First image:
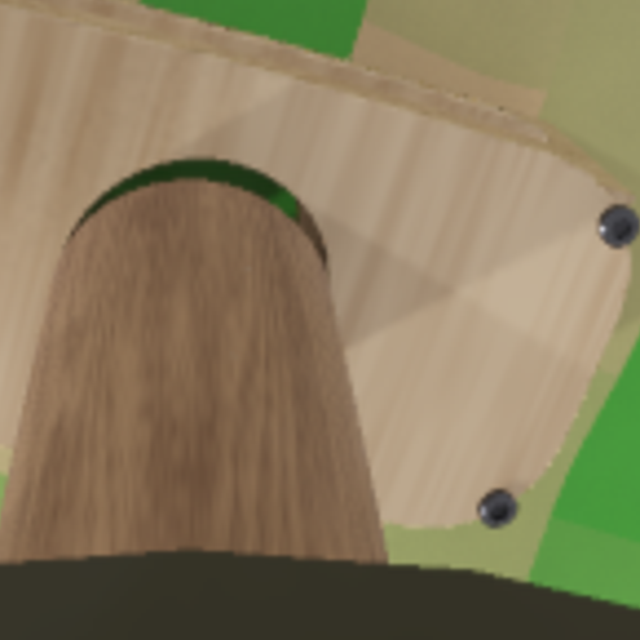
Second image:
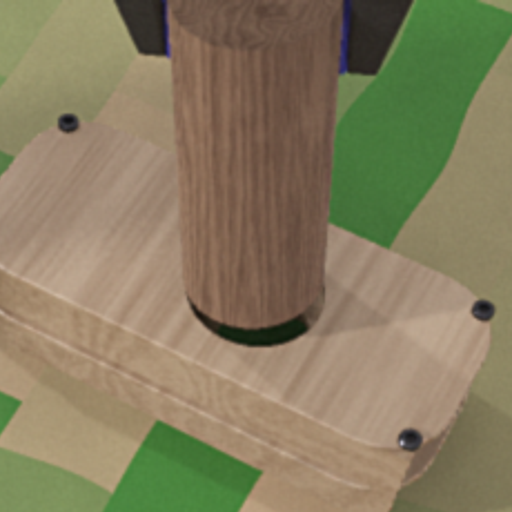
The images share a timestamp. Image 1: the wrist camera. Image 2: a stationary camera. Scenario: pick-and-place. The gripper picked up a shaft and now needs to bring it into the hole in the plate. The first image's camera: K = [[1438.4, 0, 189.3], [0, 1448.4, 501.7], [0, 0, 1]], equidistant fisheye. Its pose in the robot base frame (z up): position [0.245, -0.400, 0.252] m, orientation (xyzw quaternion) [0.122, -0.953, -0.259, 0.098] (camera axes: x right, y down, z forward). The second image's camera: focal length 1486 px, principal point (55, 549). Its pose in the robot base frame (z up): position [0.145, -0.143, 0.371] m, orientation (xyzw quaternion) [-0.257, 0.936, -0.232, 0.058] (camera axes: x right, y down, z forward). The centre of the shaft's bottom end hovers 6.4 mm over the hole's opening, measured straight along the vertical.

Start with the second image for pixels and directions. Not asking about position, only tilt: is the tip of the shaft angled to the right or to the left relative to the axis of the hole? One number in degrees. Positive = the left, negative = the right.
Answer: -7
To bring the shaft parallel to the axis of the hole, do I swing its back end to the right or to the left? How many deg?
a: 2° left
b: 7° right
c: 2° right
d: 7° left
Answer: b
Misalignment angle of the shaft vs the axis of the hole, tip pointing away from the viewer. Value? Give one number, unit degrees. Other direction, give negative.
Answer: 0
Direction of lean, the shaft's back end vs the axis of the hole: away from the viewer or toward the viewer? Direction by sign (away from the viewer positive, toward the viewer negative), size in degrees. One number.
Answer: 0
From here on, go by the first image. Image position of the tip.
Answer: (189, 316)
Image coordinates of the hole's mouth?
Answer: (194, 291)
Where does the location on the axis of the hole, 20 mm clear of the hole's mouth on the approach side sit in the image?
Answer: (219, 369)
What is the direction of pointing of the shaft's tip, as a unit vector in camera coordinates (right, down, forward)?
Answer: [0.00, -0.52, 0.85]
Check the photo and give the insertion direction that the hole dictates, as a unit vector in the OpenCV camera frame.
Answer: [-0.12, -0.52, 0.85]
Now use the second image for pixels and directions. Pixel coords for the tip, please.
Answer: (253, 271)
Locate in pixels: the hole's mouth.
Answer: (255, 290)
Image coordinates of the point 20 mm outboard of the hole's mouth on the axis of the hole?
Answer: (267, 231)
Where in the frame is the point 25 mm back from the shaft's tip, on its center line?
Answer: (253, 192)
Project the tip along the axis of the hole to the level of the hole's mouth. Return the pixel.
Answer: (249, 289)
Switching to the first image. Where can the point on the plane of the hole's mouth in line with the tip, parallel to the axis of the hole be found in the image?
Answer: (182, 293)
